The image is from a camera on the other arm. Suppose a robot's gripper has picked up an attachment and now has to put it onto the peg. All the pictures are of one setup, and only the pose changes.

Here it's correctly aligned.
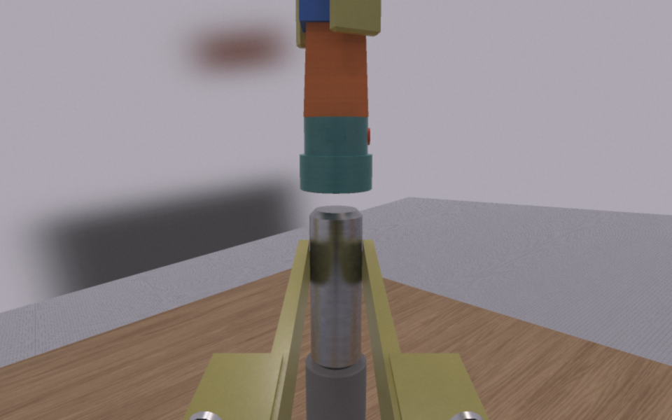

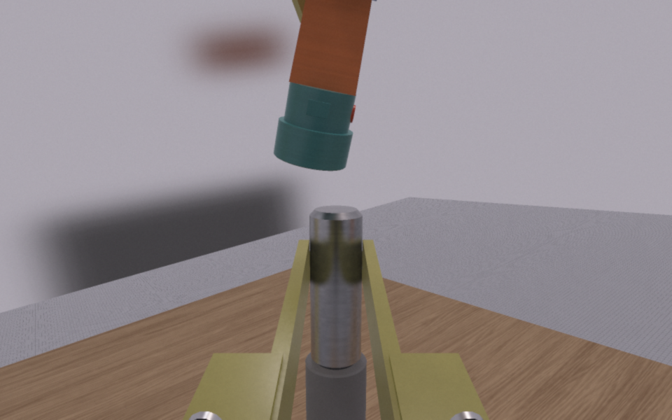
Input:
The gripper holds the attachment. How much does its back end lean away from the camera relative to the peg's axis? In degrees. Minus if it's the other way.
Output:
-10
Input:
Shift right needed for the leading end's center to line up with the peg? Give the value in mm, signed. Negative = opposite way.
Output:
9
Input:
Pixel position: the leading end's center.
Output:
[309, 159]
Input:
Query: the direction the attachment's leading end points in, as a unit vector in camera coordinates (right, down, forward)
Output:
[-0.20, 0.92, 0.34]
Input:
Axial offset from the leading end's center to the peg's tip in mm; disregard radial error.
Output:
17 mm

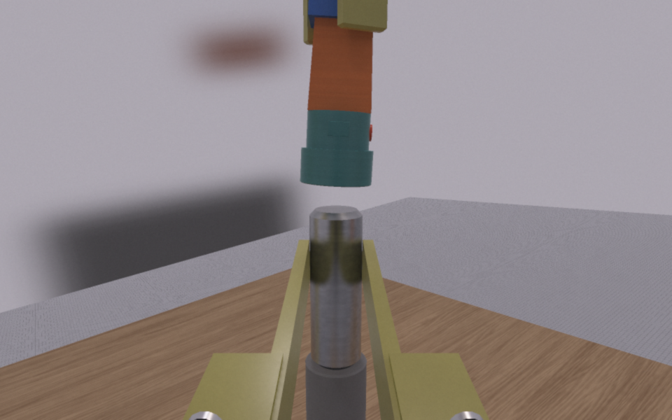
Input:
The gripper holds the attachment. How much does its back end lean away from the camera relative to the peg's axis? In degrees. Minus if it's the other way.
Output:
1
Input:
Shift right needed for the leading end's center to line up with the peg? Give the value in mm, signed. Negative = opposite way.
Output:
0
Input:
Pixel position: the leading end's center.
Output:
[335, 183]
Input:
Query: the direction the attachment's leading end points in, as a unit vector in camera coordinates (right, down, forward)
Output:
[-0.05, 0.99, 0.16]
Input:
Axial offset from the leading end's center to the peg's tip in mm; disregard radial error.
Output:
9 mm

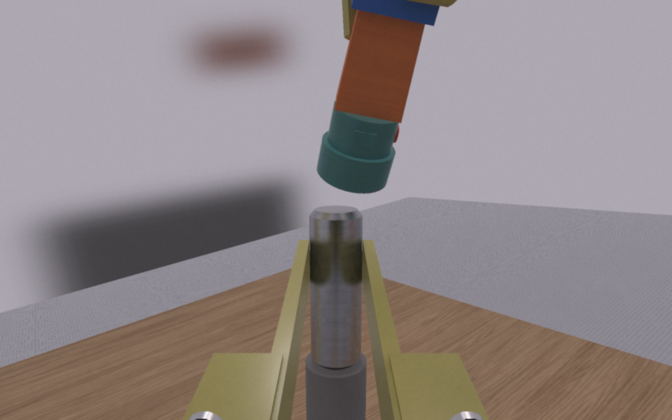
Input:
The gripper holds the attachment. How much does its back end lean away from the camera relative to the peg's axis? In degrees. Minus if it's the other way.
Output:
-23
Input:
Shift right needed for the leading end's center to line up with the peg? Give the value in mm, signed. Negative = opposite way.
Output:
-6
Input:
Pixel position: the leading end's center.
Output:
[351, 174]
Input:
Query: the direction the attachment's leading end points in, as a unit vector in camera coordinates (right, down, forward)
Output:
[-0.19, 0.82, 0.55]
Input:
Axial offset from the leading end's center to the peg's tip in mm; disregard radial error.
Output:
12 mm

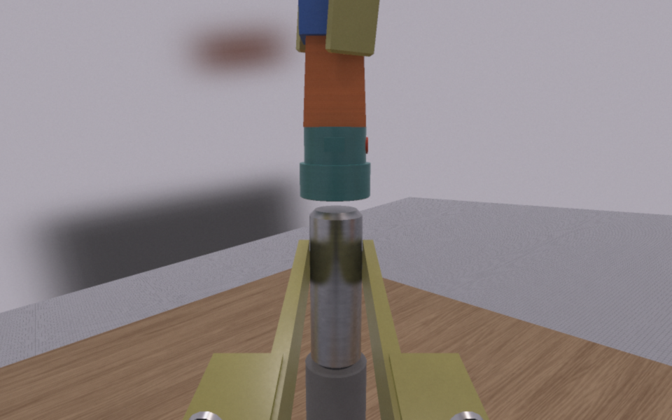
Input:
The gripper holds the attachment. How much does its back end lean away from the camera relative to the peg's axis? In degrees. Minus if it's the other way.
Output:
0
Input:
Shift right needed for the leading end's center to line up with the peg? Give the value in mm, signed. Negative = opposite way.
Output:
0
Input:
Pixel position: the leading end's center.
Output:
[335, 196]
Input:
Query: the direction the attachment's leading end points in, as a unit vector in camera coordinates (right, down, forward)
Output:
[0.00, 0.98, 0.18]
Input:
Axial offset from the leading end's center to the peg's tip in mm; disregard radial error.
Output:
4 mm

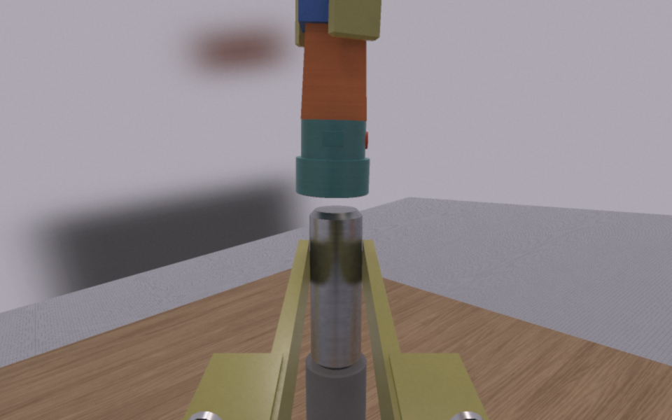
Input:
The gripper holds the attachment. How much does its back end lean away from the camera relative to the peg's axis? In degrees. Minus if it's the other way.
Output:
-1
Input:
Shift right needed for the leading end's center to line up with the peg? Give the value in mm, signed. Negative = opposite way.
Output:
1
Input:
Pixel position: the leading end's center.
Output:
[332, 192]
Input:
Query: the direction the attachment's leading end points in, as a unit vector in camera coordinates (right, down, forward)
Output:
[-0.02, 0.98, 0.19]
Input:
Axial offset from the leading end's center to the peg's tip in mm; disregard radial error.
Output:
6 mm

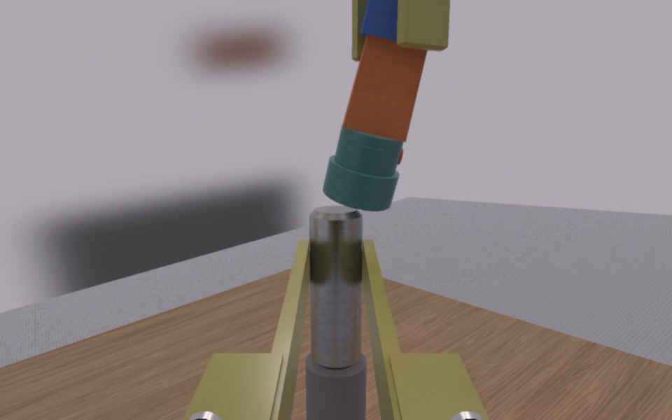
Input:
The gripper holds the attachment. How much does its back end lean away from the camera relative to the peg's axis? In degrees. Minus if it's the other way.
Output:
-10
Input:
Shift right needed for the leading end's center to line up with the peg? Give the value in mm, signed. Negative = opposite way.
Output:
-7
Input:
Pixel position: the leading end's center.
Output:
[356, 197]
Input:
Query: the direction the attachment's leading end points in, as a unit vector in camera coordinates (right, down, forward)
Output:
[-0.22, 0.91, 0.35]
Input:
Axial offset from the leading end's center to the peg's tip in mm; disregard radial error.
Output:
4 mm

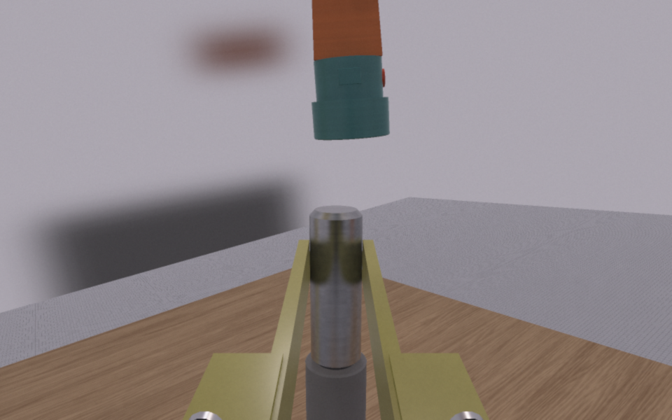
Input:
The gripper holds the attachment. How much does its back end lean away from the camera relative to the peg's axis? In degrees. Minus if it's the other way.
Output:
-3
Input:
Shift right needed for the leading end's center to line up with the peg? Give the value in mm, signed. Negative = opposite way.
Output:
-5
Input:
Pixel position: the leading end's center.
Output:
[351, 136]
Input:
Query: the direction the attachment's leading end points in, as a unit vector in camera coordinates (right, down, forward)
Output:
[0.07, 0.97, 0.24]
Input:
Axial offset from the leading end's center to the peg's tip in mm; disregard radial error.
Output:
25 mm
